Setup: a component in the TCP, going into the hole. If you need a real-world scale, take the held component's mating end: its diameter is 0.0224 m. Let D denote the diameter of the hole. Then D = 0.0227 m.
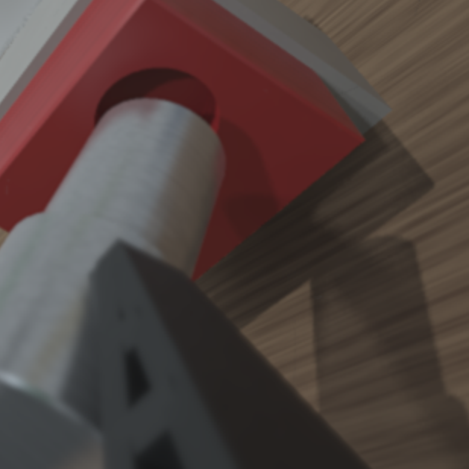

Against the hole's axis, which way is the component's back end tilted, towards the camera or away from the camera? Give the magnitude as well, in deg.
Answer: away, 1 deg

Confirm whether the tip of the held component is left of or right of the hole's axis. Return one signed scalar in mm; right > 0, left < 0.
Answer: 0.0

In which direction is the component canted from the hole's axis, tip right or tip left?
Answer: right

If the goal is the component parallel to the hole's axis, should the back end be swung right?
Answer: yes
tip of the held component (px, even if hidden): [160, 147]
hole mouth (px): [155, 122]
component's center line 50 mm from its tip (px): [45, 395]
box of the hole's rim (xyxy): [93, 67, 219, 172]
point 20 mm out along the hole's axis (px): [167, 186]
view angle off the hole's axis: 31 deg
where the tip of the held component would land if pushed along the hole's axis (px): [155, 122]
